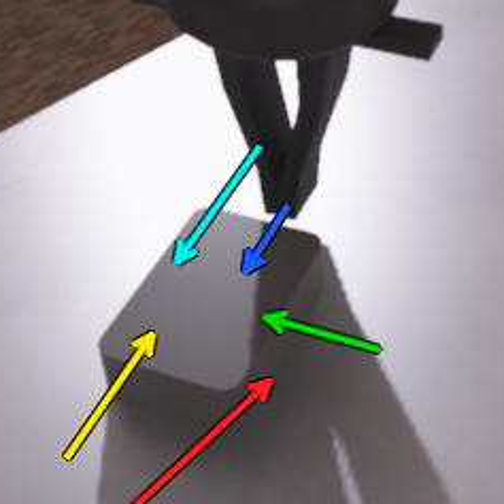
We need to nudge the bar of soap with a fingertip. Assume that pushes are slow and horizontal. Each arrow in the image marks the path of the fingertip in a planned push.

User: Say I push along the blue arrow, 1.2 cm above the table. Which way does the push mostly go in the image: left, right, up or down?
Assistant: down

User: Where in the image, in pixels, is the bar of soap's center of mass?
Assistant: (217, 314)

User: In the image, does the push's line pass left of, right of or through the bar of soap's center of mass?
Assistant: Through it

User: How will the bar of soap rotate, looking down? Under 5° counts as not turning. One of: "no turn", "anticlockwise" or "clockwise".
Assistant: no turn
